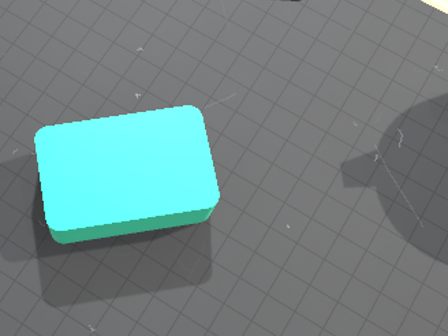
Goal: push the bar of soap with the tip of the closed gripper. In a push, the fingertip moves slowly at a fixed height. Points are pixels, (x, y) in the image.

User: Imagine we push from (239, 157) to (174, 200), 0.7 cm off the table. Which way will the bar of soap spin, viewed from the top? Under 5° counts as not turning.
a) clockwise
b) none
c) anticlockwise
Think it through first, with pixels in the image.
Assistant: In the image, it goes mostly left.
The center of mass is at (125, 175). Projected to the push's height, it's at (124, 179).
The push's line passes below the center of mass.
Pushing left, below the center of mass, turns it clockwise.
Answer: a
